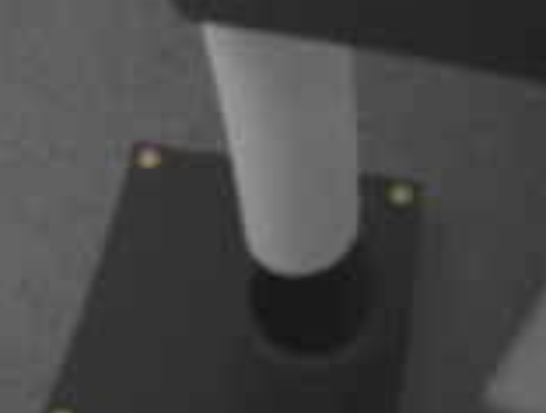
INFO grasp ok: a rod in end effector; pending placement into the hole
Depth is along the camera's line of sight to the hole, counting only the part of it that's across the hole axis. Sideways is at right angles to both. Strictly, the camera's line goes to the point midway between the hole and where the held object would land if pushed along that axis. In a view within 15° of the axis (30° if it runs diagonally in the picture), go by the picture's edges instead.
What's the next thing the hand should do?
Swing the rod's rear end 12° right, pivoting on its tip. Move the rod 5.9 mm right and 4.1 mm toward the camera. Then guide it straight in.
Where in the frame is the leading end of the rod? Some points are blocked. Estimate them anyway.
[301, 222]
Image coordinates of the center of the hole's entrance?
[314, 290]
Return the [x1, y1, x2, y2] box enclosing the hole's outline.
[252, 232, 374, 352]
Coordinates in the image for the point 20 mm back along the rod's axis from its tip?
[294, 142]
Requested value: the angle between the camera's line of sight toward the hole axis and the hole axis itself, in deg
29
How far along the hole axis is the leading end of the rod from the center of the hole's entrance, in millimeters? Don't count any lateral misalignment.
13.4 mm
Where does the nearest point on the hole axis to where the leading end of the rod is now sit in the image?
[327, 251]
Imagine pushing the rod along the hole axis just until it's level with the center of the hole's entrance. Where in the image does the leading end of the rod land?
[291, 262]
